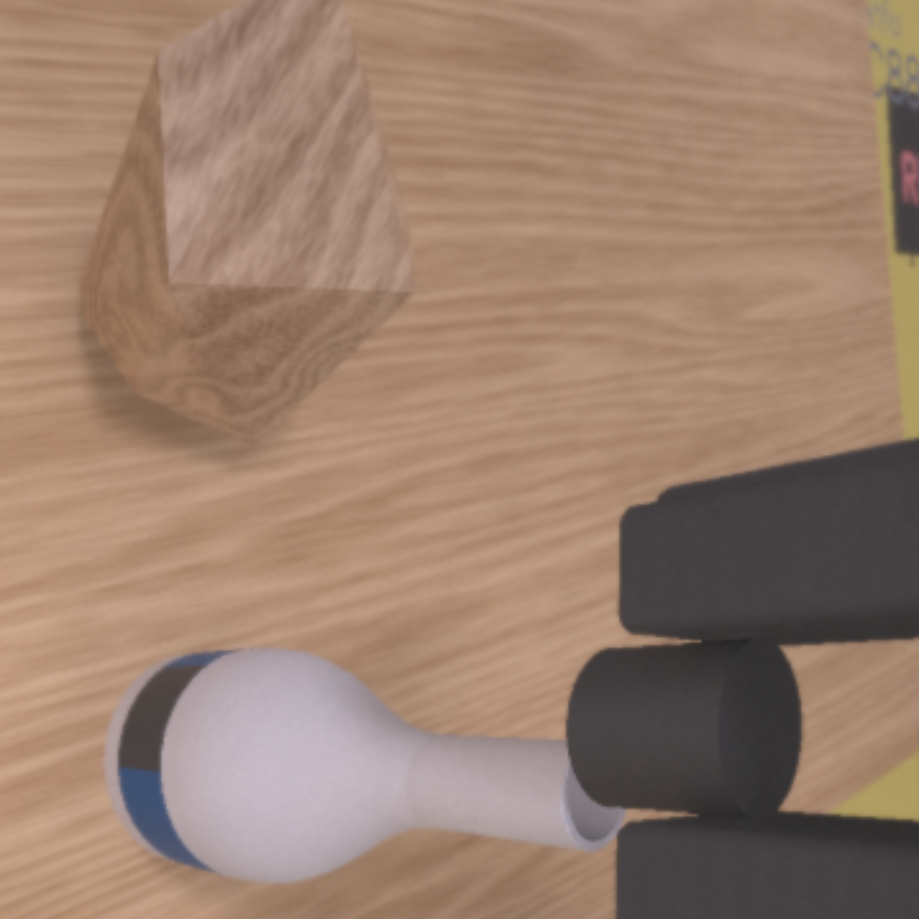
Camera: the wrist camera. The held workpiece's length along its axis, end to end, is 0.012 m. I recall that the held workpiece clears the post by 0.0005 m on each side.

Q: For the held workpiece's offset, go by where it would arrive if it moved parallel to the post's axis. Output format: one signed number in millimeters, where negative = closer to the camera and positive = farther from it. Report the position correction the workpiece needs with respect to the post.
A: 2.1

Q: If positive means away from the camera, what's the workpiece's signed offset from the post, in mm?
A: -2.1 mm

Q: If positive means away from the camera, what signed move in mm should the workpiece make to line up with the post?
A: +2.1 mm

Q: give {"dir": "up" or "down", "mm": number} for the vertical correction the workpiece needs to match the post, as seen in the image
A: {"dir": "down", "mm": 6.2}

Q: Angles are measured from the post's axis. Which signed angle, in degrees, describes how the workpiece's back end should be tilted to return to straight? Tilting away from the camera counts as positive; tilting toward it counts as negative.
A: -2.7°

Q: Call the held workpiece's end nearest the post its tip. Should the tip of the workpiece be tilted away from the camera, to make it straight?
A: Yes

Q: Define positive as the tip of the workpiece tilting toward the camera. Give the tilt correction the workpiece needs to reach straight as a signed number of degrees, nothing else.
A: -2.7
